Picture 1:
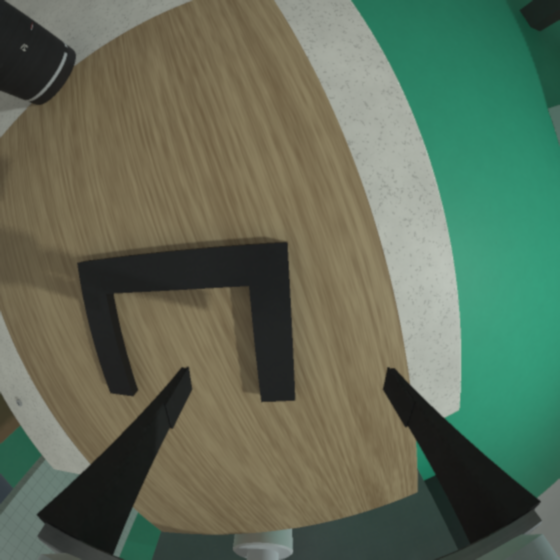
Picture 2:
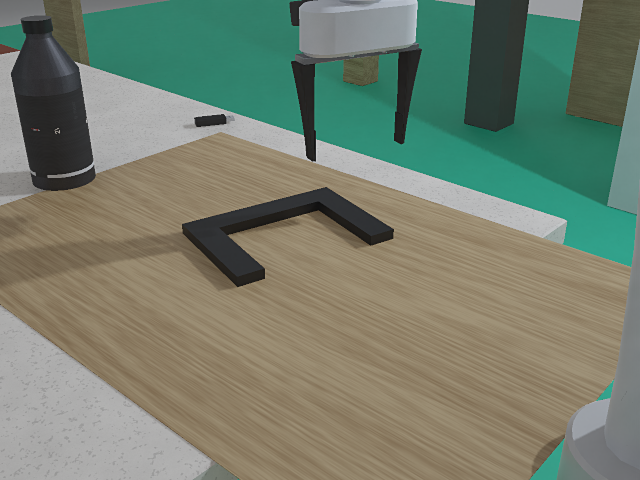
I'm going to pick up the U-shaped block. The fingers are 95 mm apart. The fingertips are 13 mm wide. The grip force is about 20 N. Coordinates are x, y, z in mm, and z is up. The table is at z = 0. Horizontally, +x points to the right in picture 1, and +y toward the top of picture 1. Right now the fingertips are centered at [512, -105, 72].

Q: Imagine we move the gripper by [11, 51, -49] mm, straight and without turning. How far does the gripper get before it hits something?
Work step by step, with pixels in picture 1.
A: Path of the gripper's tip: [289, 382] to [305, 259]
Height above the table: 72 mm to 22 mm
Nothing is in the way.
Answer: All the way
